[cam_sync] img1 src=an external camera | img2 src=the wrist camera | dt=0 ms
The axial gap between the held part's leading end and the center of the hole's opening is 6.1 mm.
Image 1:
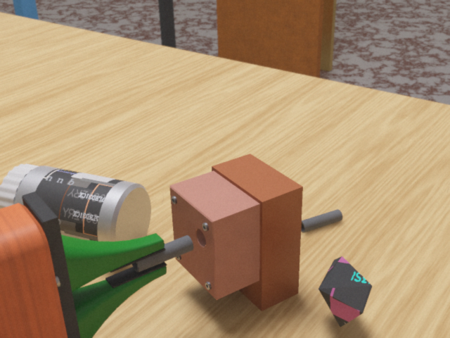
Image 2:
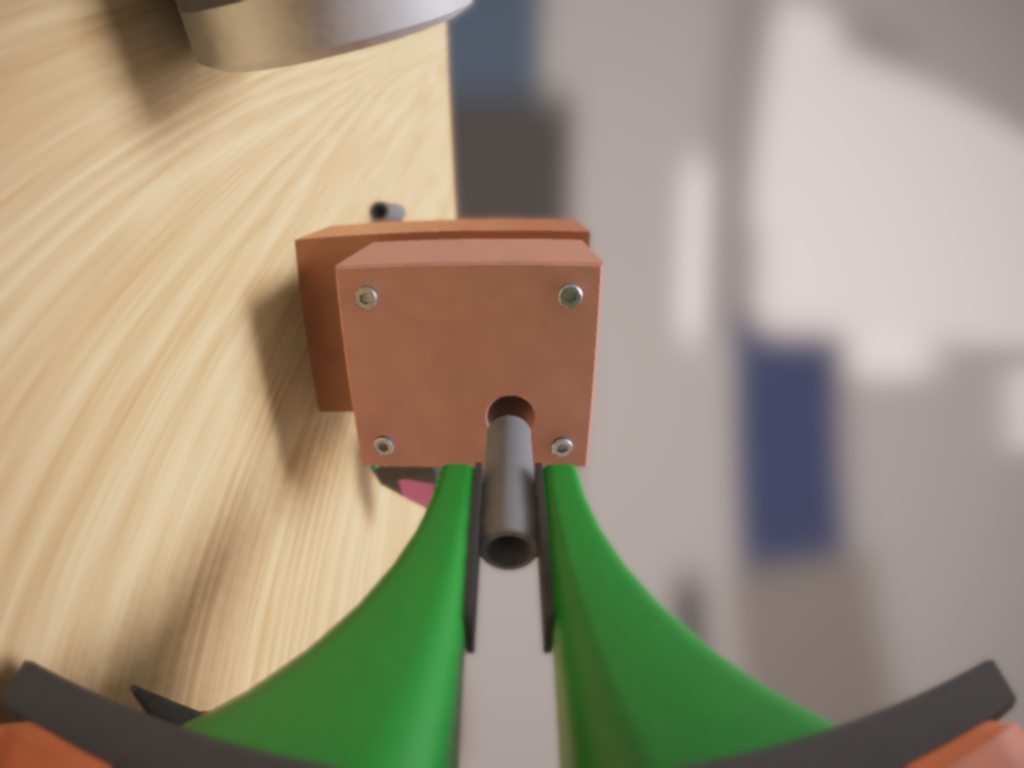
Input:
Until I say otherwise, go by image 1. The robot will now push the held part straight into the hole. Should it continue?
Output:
Yes. It's lined up and straight, so guide it straight in.

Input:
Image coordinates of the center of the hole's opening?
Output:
x=200, y=237

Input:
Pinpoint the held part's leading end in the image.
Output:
x=189, y=242

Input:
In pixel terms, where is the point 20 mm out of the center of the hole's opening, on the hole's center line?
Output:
x=163, y=252

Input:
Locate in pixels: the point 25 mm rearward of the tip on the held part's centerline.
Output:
x=141, y=261

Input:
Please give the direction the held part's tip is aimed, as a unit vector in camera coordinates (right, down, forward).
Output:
[0.83, -0.28, 0.48]

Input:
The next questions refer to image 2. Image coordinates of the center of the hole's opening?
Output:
x=510, y=417

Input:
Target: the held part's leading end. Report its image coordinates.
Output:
x=508, y=434

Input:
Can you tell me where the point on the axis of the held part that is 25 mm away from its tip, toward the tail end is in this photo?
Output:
x=508, y=533

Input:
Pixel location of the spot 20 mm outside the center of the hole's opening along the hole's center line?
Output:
x=511, y=483

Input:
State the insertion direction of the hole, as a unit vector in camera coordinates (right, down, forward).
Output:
[-0.01, -0.43, 0.91]

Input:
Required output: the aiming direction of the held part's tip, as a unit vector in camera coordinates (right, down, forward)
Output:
[0.00, -0.43, 0.90]

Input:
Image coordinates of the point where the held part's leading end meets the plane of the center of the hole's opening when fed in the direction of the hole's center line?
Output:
x=508, y=417

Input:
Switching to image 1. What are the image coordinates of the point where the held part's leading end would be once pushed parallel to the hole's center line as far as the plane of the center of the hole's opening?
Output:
x=200, y=238

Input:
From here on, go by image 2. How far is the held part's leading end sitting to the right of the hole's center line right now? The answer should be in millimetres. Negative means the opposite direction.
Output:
-0.4
